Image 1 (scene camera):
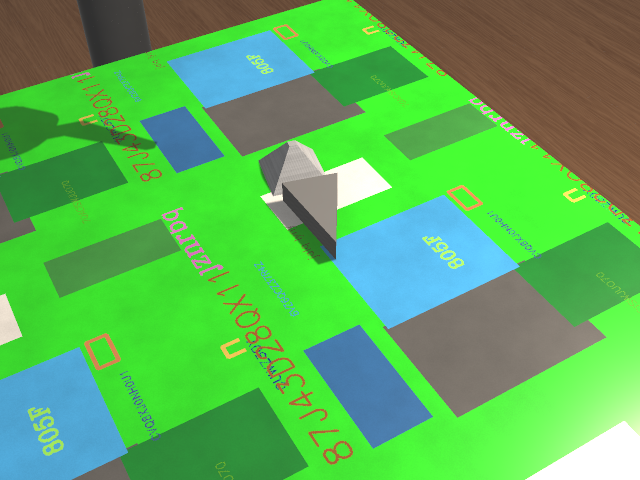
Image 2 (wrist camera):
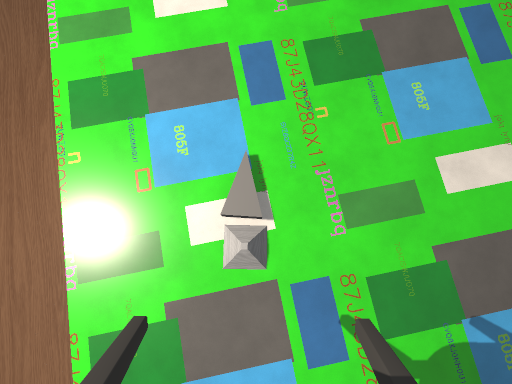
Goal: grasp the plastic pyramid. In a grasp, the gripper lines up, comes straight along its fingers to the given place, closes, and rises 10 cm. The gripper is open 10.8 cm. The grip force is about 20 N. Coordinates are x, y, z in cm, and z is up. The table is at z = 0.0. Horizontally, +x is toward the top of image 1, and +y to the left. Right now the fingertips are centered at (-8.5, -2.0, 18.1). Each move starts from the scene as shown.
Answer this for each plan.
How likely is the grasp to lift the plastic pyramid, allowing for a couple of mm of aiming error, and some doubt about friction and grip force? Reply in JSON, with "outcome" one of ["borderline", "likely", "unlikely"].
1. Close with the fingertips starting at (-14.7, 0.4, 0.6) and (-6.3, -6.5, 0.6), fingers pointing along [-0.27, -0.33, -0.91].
{"outcome": "unlikely"}
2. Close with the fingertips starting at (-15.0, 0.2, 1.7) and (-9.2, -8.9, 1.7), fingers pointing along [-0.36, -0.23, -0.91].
{"outcome": "borderline"}
